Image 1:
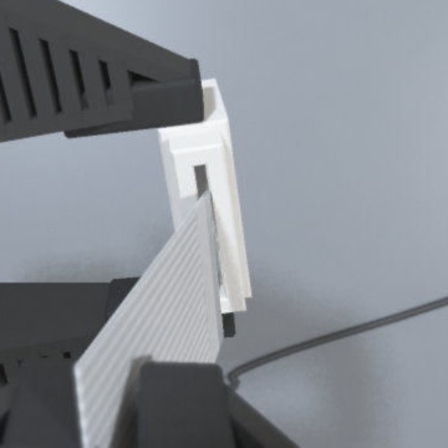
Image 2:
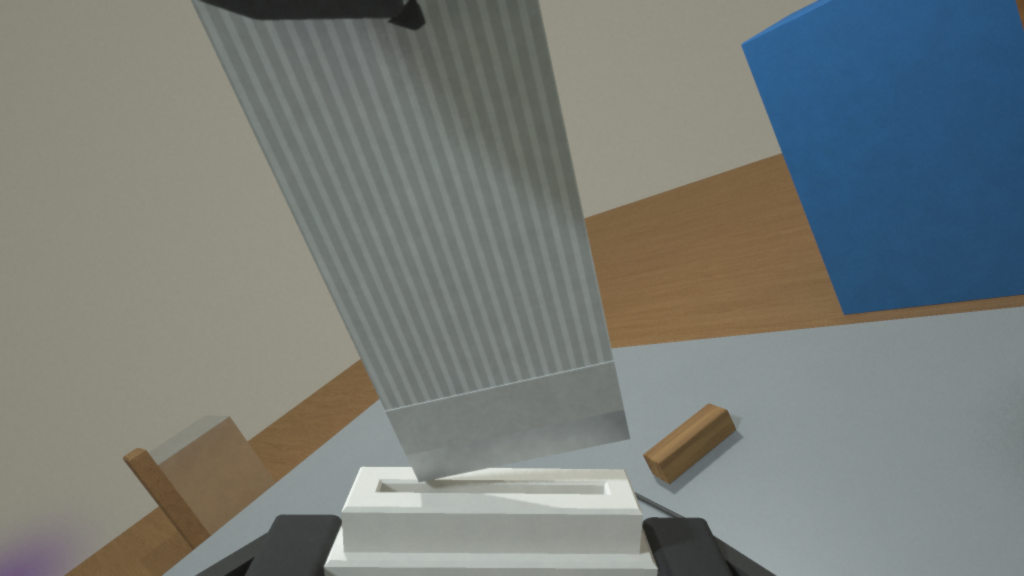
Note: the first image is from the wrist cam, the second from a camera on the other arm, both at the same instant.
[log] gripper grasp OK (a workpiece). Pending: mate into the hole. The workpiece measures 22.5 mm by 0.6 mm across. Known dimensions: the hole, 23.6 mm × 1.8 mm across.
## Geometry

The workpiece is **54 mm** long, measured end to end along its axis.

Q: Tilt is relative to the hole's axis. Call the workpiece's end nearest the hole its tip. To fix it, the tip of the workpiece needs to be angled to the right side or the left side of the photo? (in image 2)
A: It needs to be angled to the left side.
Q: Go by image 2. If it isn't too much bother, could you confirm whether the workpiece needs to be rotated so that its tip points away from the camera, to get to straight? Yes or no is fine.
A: No
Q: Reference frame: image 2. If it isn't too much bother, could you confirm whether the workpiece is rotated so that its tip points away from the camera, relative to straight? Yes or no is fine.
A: Yes
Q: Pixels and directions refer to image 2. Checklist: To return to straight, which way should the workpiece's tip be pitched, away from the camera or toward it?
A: The tip should be pitched 14° toward the camera.
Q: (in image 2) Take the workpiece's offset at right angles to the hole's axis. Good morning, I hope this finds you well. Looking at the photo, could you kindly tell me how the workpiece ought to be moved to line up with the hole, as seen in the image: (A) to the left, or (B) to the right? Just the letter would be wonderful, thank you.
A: A
